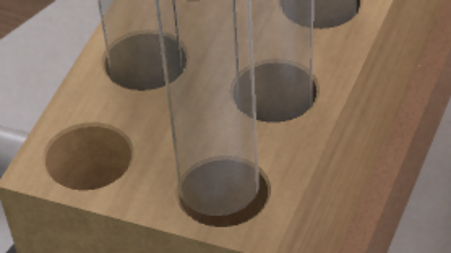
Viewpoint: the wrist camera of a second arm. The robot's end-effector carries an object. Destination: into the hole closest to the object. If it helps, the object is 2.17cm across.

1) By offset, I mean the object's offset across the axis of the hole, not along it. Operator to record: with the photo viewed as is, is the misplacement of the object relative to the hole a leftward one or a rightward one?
Leftward
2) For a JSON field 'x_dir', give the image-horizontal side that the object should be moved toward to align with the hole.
right
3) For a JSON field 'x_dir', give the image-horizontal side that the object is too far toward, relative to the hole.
left
